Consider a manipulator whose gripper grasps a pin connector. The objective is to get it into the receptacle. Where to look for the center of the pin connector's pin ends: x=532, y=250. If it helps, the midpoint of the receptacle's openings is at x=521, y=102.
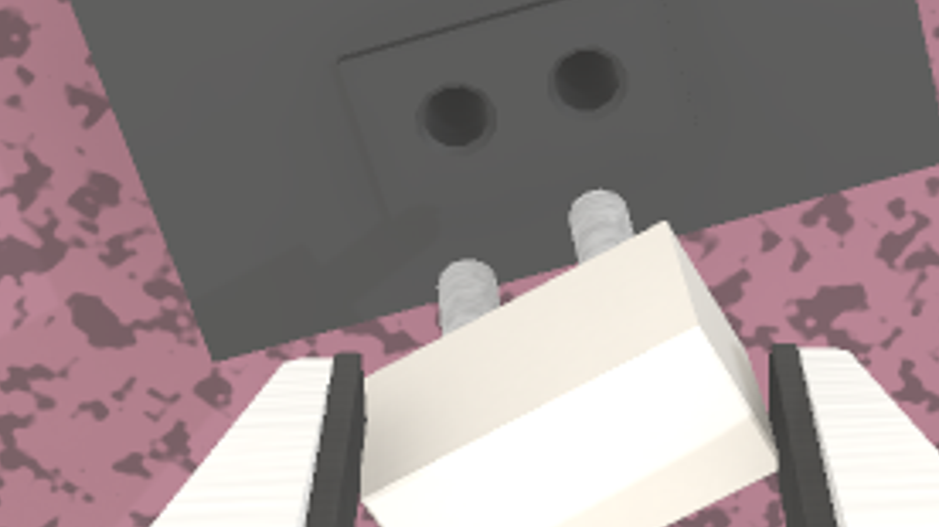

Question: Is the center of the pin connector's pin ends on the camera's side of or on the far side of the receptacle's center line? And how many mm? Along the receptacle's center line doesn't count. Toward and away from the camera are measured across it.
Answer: Far side, 4.7 mm

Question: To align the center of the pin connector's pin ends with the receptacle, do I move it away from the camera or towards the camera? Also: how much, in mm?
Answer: Towards, 4.7 mm

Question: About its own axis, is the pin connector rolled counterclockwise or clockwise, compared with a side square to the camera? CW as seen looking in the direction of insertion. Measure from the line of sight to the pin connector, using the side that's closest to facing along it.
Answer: Counterclockwise

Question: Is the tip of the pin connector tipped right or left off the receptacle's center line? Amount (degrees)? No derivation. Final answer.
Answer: Left, 1°

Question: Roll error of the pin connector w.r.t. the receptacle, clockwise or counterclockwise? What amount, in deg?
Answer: Counterclockwise, 14°

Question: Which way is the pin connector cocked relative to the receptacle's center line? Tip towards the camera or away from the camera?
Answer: Towards

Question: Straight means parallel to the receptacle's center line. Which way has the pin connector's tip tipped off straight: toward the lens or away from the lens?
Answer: Toward the lens, by 2°.

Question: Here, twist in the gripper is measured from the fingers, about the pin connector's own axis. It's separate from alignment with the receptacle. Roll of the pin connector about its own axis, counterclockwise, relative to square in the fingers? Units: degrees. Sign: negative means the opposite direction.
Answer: 27
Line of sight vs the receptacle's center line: 25°
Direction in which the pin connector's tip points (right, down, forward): [-0.09, -0.40, 0.91]
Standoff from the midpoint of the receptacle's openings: 18.1 mm
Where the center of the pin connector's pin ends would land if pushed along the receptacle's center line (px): x=519, y=151
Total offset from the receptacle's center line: 4.8 mm
